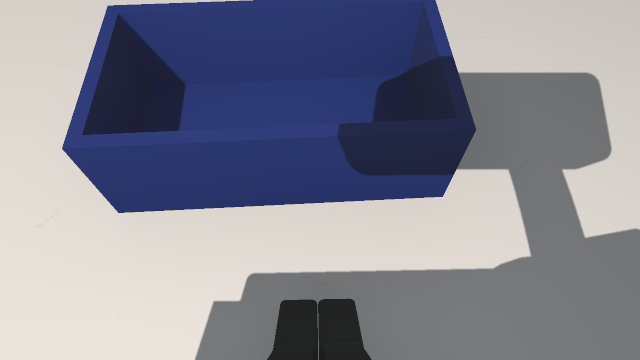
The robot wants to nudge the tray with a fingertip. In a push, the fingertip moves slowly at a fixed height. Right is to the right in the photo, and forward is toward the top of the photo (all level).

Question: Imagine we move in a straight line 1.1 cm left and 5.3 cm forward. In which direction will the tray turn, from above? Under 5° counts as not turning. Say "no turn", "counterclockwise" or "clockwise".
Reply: no turn

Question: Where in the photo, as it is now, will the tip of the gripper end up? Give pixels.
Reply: (283, 153)
